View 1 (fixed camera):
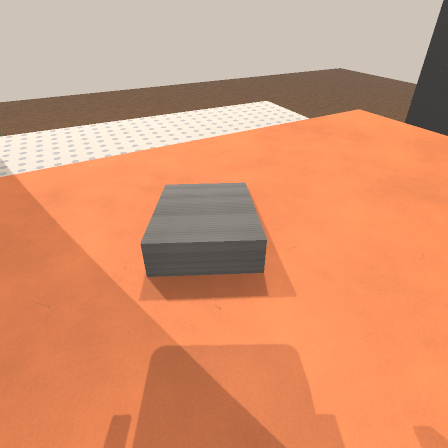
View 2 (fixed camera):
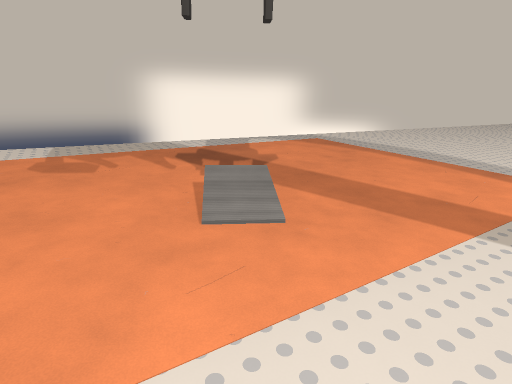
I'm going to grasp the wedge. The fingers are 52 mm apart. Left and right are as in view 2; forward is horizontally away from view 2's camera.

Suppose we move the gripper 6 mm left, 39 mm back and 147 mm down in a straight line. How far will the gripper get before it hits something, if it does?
About 131 mm
